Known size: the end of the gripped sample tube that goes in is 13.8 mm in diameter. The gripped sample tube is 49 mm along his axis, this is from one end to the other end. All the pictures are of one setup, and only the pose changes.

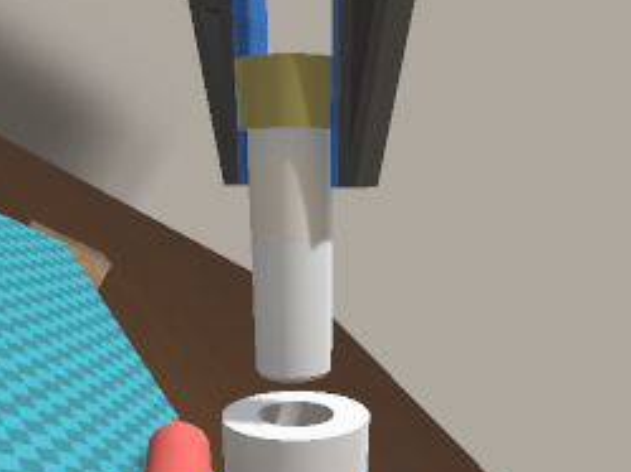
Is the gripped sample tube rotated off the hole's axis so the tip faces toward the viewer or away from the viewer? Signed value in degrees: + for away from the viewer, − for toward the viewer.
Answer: 0
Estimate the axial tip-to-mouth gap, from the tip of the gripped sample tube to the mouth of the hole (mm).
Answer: 8.0

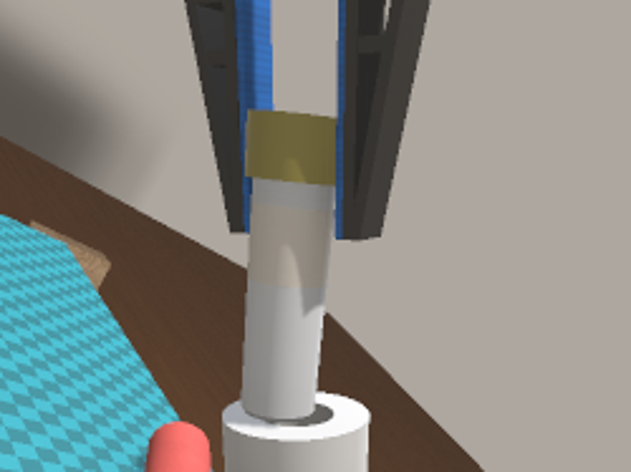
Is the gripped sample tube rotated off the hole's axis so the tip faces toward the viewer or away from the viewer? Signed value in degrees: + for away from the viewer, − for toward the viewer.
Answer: 0
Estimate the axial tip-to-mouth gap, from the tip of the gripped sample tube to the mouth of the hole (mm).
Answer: 0.7

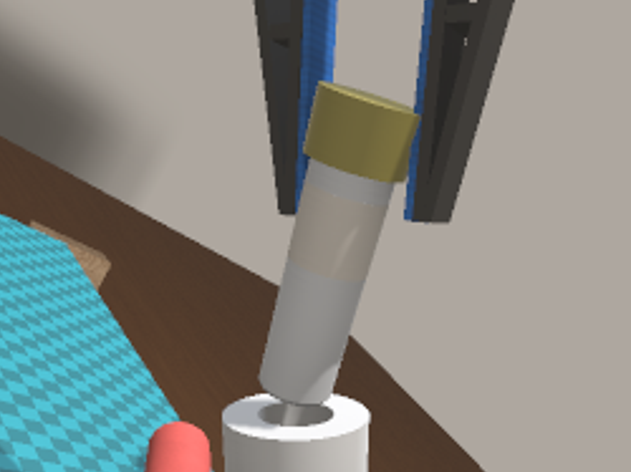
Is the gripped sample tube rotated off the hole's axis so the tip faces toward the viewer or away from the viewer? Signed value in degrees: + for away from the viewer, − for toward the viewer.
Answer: +9
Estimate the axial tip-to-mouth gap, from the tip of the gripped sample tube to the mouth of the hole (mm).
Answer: 4.7

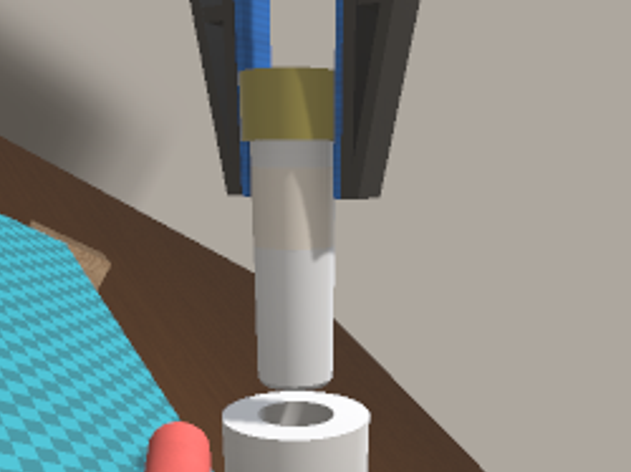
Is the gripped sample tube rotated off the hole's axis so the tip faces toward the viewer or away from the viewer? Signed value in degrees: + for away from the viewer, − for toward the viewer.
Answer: 0
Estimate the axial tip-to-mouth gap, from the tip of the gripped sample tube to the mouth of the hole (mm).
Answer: 6.3
